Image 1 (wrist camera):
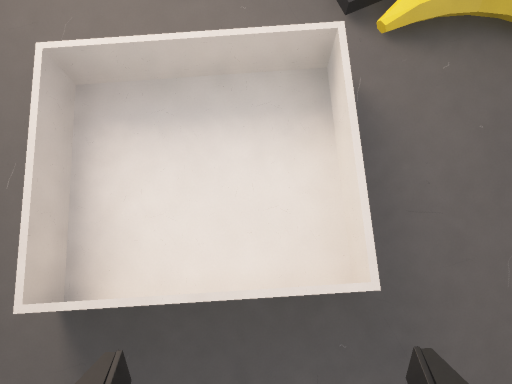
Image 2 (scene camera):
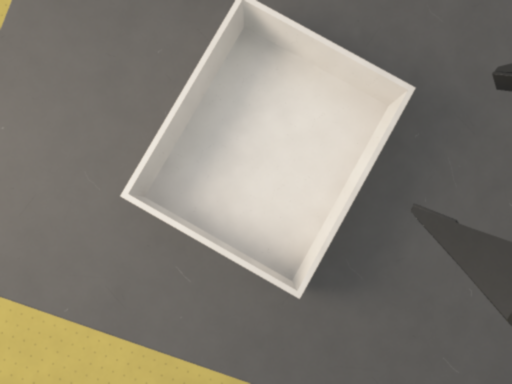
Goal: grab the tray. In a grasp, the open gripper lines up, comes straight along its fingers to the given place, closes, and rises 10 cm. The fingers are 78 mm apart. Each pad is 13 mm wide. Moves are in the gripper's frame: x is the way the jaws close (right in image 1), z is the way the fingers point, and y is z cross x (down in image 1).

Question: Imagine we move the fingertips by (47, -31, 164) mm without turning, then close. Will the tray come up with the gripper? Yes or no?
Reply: Yes

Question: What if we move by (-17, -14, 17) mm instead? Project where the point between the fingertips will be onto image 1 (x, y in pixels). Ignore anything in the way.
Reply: (209, 283)

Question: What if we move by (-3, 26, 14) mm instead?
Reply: (259, 377)

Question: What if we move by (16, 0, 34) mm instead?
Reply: (313, 278)

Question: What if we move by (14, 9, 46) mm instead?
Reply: (302, 273)

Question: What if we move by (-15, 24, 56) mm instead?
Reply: (230, 283)

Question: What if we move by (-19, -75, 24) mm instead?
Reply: (180, 67)
